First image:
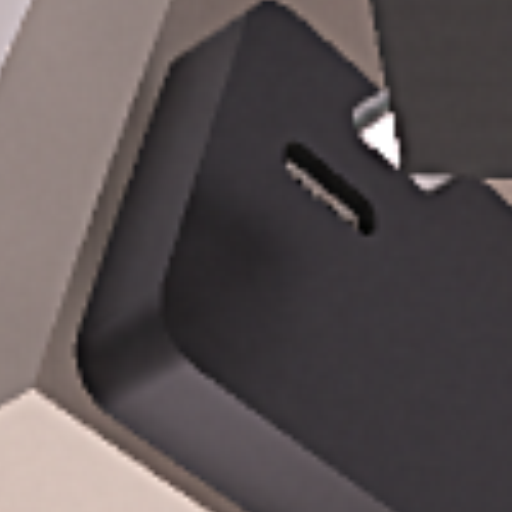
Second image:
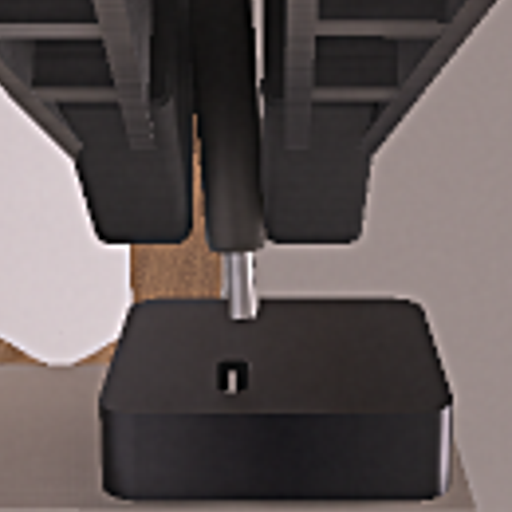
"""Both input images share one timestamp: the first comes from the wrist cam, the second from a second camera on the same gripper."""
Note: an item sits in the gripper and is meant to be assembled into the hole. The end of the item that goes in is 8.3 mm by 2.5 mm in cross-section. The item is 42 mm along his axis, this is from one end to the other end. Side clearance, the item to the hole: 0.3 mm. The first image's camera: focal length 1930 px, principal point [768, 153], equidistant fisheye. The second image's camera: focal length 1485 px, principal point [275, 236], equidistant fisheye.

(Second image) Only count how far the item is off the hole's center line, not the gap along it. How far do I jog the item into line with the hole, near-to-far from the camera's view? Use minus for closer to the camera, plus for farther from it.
+0.7 mm
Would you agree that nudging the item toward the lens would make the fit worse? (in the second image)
Yes
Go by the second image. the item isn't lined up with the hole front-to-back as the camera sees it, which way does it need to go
back, away from the camera
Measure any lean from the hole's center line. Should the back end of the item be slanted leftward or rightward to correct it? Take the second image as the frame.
It should be slanted rightward.
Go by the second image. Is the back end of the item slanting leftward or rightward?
It slants leftward.
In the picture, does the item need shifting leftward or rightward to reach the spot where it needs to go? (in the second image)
It needs shifting leftward.
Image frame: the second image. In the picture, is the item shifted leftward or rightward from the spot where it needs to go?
It's shifted rightward.
